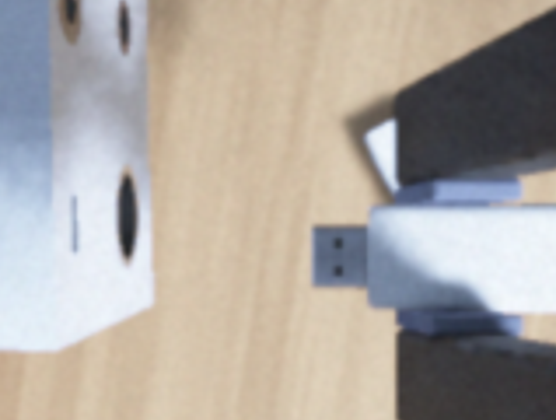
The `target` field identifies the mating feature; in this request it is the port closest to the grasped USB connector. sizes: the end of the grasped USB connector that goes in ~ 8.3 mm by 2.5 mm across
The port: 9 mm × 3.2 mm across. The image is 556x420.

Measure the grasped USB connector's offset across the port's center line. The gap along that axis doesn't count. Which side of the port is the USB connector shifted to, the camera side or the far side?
The camera side, 6 mm.
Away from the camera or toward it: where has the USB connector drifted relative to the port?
Toward it
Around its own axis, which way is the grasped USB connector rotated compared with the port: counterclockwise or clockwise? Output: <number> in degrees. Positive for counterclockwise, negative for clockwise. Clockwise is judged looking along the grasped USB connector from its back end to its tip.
-3.9
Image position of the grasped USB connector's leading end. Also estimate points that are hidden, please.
(312, 256)
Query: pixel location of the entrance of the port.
(74, 224)
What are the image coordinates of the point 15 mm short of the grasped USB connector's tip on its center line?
(433, 257)
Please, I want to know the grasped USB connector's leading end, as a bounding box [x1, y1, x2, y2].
[311, 225, 312, 288]
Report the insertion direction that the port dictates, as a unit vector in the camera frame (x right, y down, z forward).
[-0.96, 0.00, 0.28]
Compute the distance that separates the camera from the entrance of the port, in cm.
17.3 cm
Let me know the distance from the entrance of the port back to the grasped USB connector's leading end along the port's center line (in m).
0.034
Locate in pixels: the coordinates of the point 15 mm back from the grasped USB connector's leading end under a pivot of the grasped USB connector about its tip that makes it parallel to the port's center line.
(433, 256)
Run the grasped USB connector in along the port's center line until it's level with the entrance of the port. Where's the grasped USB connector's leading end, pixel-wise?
(62, 257)
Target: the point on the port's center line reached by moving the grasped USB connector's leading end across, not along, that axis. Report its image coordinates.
(316, 222)
